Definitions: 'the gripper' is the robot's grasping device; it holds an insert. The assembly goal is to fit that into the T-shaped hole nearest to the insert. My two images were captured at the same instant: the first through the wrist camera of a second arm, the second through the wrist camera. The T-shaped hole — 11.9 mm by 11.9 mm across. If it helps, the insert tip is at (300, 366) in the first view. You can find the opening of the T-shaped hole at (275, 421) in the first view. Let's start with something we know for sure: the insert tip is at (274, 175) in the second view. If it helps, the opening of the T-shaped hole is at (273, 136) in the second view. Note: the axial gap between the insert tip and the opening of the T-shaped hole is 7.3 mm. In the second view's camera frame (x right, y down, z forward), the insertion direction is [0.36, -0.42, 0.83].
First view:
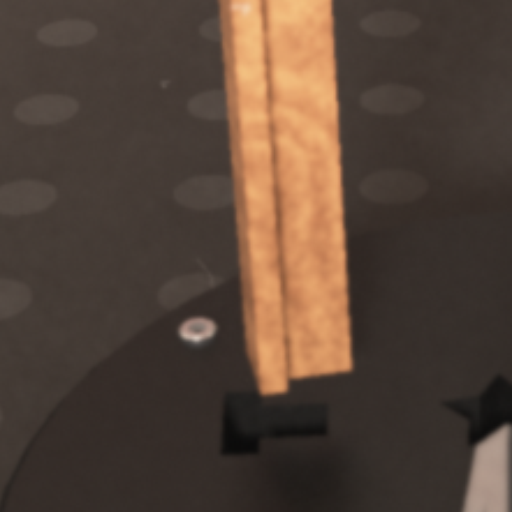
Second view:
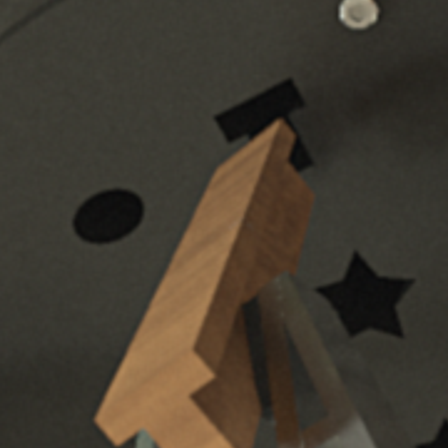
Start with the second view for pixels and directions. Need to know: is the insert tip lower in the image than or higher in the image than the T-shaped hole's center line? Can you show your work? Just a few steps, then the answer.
Leading end at (274, 175), T-shaped hole at (273, 136)
Gap along the axis ≈ 7.3 mm
Pushed straight in, it lands at (286, 156)
Its miss has a component of 19.2 px toward the bottom of the picture
Scale that way ≈ 7.27 px/mm
Offset = 19.2 / 7.27 = 2.6 mm
Final answer: Lower

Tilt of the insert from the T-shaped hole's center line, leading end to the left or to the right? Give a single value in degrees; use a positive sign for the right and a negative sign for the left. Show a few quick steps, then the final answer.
Leading end at (274, 175)
50 mm back along its center line: (227, 308)
If it were straight, that would be at (171, 337)
The difference has a component of 53.8 px to the right
At about 9.96 px/mm, that's 53.8 / 9.96 = 5.4 mm
Its back end leans asin(5.4 / 50) = 6° that way, so its leading end points to the left
Final answer: -6

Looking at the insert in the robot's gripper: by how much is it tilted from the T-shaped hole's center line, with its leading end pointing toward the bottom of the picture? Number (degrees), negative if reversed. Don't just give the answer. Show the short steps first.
Leading end at (274, 175)
50 mm back along its center line: (227, 308)
If it were straight, that would be at (171, 337)
The difference has a component of 35.8 px toward the top of the picture
At about 9.09 px/mm, that's 35.8 / 9.09 = 3.9 mm
Its back end leans asin(3.9 / 50) = 4° that way, so its leading end points toward the bottom of the picture
Final answer: 4

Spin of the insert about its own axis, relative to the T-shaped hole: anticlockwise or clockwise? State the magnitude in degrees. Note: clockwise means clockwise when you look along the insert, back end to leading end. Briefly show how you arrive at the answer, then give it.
Across its leading end, its midline runs from (248, 144) to (300, 205)
Matched to the T-shaped hole, that would run from (255, 139) to (293, 209)
So it's rolled about 11° anticlockwise
Final answer: Anticlockwise, 11°
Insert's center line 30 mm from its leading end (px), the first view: (283, 112)
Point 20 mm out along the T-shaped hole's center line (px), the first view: (263, 272)
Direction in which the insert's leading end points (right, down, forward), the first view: [0.03, 0.89, 0.45]
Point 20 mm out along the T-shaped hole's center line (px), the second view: (238, 186)
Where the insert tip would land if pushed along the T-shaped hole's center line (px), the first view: (304, 419)
